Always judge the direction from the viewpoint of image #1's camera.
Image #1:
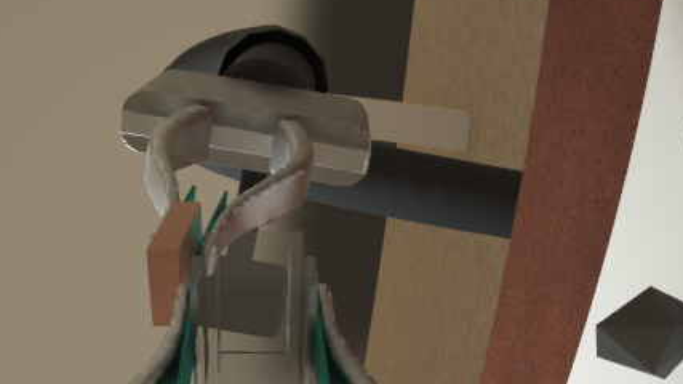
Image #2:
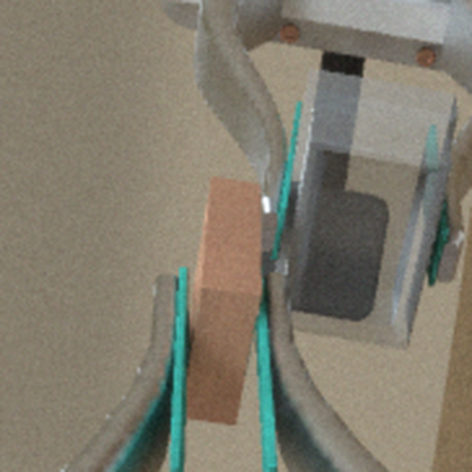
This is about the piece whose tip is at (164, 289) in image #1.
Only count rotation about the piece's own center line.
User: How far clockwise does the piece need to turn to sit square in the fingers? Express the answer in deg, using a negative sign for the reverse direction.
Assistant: 9
